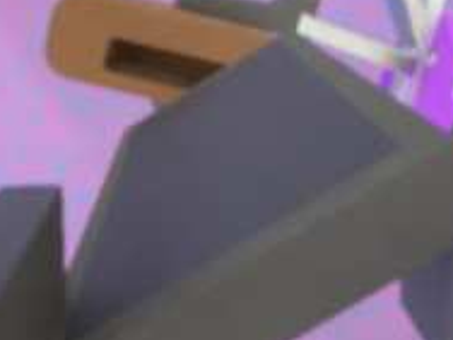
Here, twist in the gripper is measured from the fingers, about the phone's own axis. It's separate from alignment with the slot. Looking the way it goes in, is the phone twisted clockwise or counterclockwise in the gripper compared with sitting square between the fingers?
It's twisted counterclockwise in the gripper.
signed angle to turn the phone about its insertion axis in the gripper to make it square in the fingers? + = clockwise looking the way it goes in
+31°
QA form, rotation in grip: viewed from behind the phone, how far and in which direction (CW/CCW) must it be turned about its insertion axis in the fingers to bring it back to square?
31° CW
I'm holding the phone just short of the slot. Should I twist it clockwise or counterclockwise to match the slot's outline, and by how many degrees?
Clockwise, 46 degrees.
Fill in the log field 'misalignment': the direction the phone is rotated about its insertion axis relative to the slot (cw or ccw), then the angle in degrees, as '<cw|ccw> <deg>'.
ccw 46
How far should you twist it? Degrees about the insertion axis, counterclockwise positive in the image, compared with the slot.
-46
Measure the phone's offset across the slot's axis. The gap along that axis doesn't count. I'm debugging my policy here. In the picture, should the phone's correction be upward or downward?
Upward
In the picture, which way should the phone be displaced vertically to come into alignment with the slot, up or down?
Up
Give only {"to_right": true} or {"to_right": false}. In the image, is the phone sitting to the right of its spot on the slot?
{"to_right": true}
